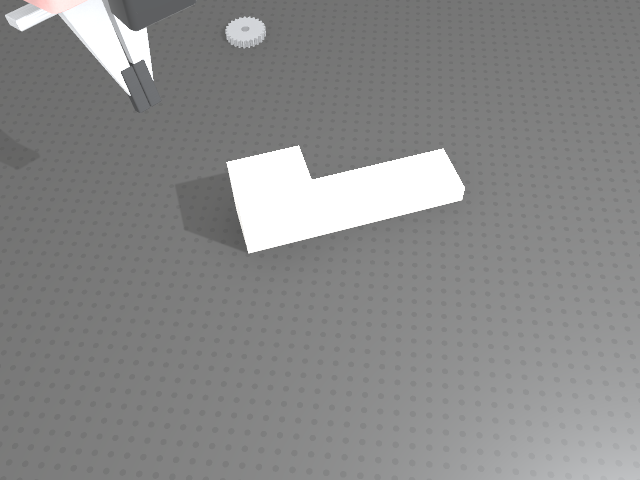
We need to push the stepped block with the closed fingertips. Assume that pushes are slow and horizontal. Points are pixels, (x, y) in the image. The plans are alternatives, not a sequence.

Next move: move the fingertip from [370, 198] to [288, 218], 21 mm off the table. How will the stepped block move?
It slides, and turns clockwise by about 10° (seen from above).

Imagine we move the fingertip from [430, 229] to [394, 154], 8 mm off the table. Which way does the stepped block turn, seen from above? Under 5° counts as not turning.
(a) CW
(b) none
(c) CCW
c

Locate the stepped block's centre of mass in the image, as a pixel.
[314, 196]

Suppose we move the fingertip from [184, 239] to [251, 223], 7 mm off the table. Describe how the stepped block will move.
It slides along with almost no turn.

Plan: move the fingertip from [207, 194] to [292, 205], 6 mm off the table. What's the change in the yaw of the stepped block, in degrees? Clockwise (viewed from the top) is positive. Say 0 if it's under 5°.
-13

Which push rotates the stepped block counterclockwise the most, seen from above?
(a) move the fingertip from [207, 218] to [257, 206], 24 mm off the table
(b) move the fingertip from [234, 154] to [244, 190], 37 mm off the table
(b)

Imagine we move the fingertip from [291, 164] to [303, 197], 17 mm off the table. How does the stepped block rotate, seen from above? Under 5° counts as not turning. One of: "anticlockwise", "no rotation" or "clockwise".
anticlockwise

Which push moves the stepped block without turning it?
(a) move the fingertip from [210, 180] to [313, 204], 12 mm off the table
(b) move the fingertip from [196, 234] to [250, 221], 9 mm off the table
(b)

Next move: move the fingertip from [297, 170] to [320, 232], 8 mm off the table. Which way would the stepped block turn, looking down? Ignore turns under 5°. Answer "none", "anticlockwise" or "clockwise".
anticlockwise
